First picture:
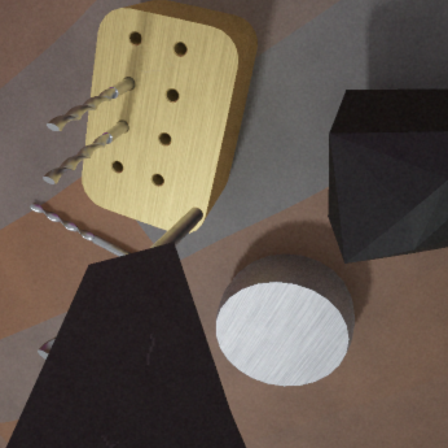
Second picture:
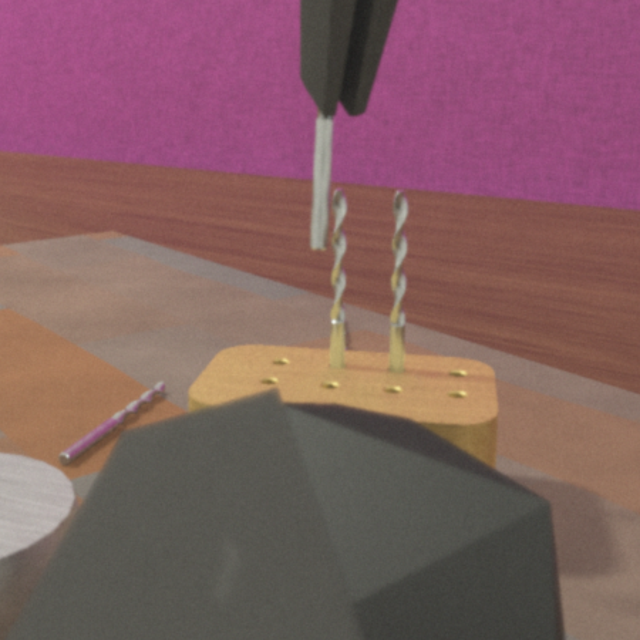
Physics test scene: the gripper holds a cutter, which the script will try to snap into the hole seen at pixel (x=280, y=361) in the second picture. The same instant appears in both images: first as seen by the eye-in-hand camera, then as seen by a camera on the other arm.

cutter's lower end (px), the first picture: [196, 213]
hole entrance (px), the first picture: [117, 166]
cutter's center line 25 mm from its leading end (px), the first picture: [148, 261]
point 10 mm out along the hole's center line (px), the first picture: [103, 178]
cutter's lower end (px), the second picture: [318, 249]
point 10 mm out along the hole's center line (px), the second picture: [280, 323]
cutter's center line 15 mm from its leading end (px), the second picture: [322, 174]
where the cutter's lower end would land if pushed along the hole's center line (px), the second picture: [317, 421]
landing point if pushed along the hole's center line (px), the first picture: [233, 158]
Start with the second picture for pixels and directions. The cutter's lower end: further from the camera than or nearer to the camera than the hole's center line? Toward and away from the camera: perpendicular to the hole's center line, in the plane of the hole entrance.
nearer
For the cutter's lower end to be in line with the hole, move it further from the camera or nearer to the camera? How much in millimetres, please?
38.6 mm further
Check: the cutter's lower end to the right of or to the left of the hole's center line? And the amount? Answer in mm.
8.6 mm right
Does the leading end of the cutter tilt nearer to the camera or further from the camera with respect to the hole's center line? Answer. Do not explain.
nearer
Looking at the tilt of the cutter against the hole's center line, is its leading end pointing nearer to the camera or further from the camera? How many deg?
5° nearer
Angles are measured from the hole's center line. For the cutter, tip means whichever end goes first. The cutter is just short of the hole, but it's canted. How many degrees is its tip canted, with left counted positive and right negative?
+3°
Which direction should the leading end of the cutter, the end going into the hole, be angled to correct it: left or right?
right
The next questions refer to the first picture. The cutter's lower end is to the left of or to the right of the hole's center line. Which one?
right
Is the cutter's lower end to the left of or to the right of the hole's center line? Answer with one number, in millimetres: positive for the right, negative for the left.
+38.4
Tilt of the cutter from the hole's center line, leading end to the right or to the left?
right
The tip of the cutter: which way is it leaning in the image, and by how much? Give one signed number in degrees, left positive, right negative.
-5°
